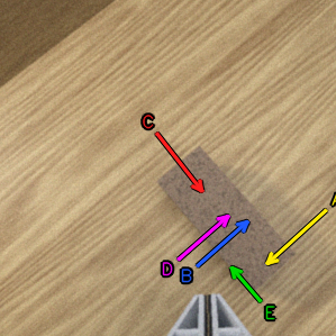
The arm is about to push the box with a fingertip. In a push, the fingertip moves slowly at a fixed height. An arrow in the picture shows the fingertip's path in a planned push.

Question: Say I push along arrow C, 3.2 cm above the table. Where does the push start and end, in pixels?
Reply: From (157, 133) to (201, 190)

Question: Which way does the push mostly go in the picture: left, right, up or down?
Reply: down

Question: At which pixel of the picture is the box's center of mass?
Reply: (223, 219)

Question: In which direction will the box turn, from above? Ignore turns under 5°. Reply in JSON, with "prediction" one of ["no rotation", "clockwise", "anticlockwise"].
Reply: {"prediction": "no rotation"}
